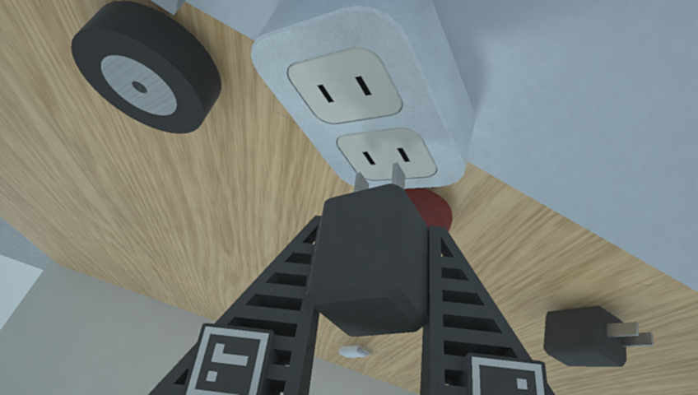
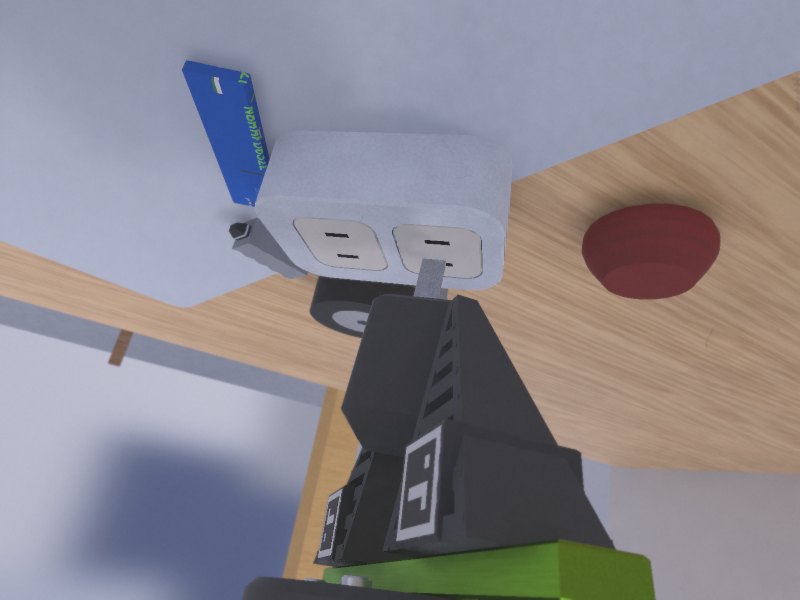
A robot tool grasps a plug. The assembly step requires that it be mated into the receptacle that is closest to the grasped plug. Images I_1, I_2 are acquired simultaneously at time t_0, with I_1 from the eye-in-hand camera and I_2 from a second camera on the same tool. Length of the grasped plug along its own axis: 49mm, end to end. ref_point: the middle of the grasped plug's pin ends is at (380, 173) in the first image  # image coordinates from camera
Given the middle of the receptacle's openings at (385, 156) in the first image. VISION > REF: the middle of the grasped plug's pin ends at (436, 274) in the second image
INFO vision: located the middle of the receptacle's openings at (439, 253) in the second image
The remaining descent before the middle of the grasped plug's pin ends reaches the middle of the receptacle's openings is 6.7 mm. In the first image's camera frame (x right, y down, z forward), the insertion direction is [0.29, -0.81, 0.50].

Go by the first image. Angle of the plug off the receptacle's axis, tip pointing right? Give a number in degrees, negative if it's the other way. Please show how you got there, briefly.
Tip at (380, 173)
30 mm back along its center line: (372, 254)
If it were straight, that would be at (353, 256)
The difference has a component of 17.8 px right
At about 3.6 px/mm, that's 17.8 / 3.6 = 4.9 mm
Its back end leans asin(4.9 / 30) = 9° that way, so its tip points left
So: -9

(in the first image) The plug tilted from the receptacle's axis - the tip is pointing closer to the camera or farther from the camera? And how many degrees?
Farther, 8°

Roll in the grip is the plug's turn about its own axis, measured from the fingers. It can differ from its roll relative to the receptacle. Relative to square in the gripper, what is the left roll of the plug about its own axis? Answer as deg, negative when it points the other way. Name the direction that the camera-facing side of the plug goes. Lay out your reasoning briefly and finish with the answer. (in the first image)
Across its tip, its midline runs from (360, 178) to (401, 167)
Square in the fingers, that would run from (358, 171) to (403, 175)
So it's rolled about 28° left
So: 28
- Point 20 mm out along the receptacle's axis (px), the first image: (369, 207)
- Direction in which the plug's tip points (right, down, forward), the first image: [0.12, -0.78, 0.61]
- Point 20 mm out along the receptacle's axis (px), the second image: (428, 319)
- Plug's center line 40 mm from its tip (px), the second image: (407, 407)
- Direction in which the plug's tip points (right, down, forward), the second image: [0.21, -0.81, 0.55]
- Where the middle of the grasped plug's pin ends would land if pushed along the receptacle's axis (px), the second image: (439, 253)
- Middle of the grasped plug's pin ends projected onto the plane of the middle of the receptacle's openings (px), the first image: (385, 156)

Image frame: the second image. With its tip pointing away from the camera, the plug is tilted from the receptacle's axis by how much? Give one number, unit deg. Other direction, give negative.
12

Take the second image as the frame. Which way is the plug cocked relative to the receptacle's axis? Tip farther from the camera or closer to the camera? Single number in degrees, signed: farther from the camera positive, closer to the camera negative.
12
